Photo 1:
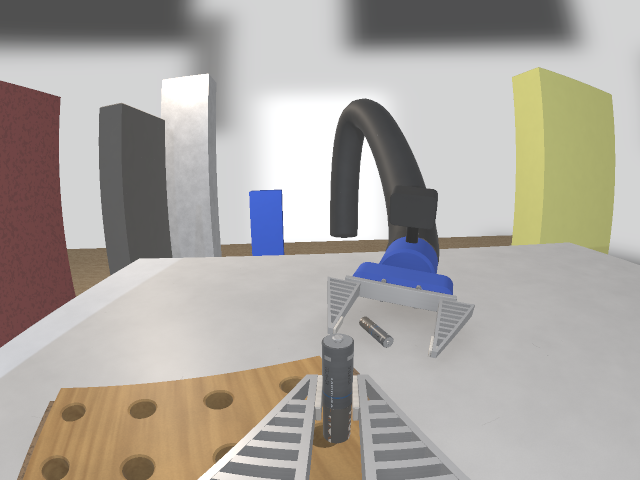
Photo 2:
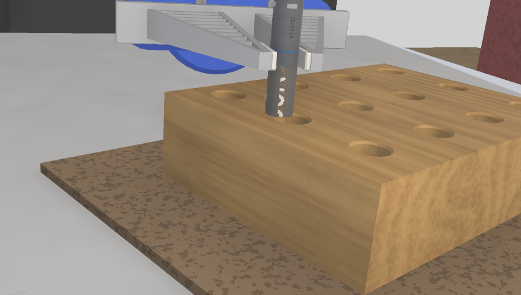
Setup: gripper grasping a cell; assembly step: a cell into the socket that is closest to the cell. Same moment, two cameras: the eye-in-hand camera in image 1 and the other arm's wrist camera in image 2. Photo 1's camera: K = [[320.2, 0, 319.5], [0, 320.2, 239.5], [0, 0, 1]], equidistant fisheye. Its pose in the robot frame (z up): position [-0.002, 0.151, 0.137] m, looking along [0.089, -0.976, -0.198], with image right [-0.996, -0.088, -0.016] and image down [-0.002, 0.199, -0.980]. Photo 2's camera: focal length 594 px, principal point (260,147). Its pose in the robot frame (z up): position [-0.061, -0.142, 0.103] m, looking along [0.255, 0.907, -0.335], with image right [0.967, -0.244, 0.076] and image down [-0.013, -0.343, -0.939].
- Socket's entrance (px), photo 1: (324,434)
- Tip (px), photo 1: (336,434)
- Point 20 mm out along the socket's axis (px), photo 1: (324,397)
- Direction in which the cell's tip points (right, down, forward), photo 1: [0.02, 0.98, 0.20]
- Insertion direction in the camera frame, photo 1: [0.02, 0.98, 0.20]
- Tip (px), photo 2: (278,113)
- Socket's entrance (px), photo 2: (291,118)
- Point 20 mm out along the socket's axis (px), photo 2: (296,65)
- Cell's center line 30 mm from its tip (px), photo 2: (286,31)
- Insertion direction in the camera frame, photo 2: [-0.08, 0.94, 0.34]
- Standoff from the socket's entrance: 1 mm
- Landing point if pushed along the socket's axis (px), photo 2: (278,117)
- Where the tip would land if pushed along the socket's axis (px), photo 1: (336,437)
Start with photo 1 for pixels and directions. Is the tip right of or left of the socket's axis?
Right
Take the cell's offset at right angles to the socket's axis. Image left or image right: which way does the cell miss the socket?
Image right
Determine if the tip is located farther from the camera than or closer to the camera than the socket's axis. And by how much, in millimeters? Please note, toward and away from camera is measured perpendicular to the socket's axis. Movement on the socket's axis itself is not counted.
Closer, 1 mm
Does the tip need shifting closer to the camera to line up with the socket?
No
